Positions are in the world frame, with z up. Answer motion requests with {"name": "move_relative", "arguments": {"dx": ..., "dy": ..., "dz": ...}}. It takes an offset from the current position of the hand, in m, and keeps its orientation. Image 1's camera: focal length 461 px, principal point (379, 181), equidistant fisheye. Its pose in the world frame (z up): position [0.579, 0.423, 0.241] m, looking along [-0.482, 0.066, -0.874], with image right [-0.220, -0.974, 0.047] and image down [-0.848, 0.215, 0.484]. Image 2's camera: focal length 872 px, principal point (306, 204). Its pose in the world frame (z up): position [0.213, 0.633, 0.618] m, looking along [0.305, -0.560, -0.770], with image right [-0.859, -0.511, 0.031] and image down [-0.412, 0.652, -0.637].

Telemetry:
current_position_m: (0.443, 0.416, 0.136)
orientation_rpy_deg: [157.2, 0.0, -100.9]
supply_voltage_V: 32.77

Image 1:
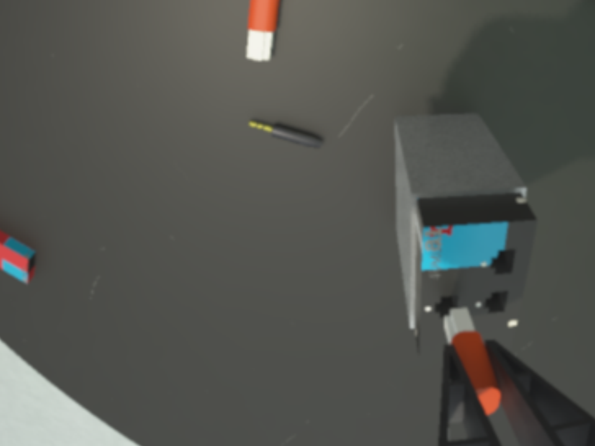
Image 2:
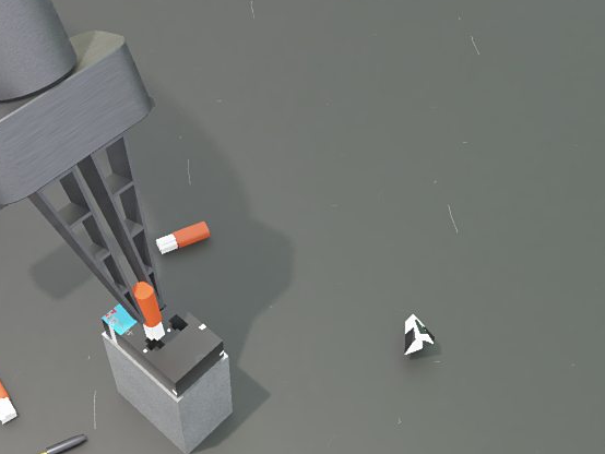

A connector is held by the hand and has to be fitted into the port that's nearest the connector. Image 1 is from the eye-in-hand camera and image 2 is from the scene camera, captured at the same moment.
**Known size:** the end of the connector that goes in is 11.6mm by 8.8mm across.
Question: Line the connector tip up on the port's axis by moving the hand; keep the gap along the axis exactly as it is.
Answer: {"name": "move_relative", "arguments": {"dx": 0.000, "dy": 0.002, "dz": 0.000}}
